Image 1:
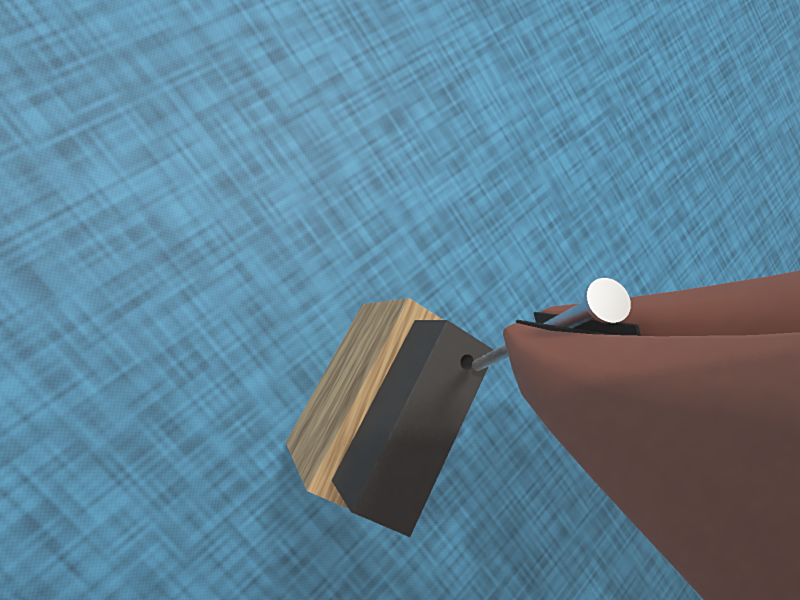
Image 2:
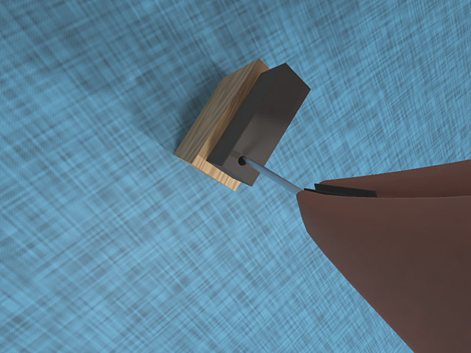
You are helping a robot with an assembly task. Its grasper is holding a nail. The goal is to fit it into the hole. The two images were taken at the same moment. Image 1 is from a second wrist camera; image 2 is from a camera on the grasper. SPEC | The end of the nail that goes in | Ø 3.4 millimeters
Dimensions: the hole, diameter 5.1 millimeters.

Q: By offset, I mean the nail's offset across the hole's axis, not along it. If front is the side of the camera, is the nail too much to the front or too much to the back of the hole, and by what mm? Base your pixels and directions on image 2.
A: Too much to the front, 1 mm.
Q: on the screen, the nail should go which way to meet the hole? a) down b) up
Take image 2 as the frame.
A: a
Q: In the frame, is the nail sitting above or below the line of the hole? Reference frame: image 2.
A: Above
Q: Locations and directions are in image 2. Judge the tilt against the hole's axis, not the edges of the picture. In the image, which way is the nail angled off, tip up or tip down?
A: Tip up
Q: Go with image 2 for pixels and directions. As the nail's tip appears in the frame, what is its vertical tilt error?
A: Tip tilted up
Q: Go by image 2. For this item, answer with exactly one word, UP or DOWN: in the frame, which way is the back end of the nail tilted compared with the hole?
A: DOWN
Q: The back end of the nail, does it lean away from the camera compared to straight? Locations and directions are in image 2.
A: Yes
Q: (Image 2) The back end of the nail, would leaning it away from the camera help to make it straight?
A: No
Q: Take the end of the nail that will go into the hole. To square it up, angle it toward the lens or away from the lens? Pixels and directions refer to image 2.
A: Away from the lens
